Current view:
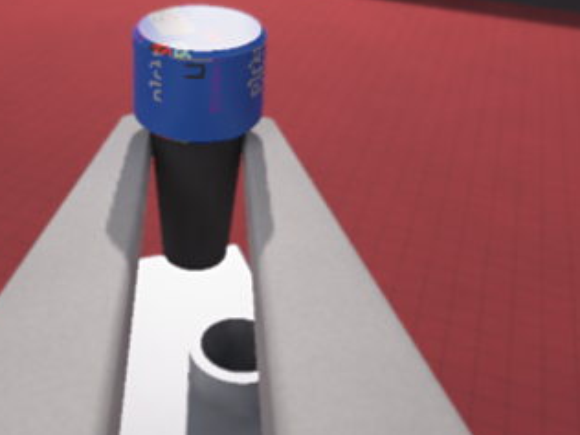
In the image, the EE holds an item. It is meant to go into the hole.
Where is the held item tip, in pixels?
[195, 251]
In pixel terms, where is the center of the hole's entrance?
[239, 344]
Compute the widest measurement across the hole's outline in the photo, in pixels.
80
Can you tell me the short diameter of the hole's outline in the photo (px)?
56
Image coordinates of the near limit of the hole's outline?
[238, 373]
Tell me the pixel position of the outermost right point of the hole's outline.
[279, 346]
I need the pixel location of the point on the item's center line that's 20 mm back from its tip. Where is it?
[197, 157]
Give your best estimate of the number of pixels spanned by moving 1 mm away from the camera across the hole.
3.5
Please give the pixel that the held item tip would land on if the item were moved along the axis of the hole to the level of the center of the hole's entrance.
[190, 358]
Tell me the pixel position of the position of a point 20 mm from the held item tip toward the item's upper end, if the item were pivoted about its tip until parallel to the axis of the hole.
[198, 156]
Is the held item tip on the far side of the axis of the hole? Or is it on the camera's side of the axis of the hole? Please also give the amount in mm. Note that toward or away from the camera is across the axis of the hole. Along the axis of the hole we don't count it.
4.7 mm to the camera's side
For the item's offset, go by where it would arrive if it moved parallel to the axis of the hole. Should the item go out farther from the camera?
Yes
